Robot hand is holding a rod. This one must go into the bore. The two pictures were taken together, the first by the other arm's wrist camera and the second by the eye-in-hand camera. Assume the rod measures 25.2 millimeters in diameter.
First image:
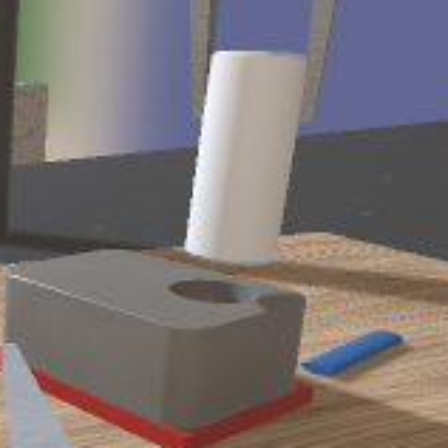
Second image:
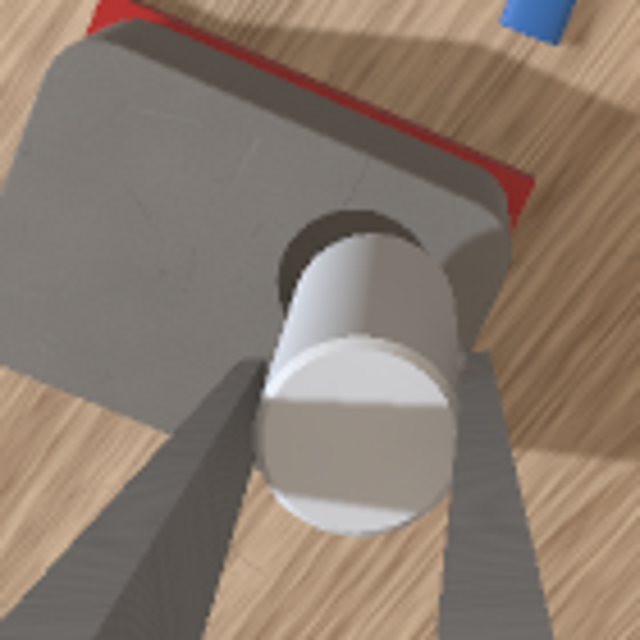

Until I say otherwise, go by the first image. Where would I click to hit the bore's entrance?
x=212, y=291

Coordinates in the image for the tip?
x=229, y=256

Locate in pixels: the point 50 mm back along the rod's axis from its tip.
x=255, y=80

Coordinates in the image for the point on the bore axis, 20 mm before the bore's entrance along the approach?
x=219, y=225

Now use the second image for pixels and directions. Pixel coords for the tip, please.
x=374, y=311

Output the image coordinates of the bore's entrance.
x=355, y=285

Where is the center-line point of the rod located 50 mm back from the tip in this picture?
x=362, y=420

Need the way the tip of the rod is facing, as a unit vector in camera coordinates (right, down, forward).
[-0.04, -0.25, 0.97]

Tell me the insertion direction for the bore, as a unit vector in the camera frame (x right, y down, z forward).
[0.00, -0.29, 0.96]

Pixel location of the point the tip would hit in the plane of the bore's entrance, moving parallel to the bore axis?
x=378, y=290

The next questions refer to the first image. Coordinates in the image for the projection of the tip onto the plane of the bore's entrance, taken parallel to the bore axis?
x=224, y=293

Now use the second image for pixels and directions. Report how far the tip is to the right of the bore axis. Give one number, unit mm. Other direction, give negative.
4

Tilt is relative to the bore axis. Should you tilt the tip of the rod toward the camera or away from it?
toward

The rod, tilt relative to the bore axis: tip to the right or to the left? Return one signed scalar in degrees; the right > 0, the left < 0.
-1

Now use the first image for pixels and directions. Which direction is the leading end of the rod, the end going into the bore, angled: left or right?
left

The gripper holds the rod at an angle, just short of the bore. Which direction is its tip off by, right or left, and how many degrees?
Left, 2 degrees
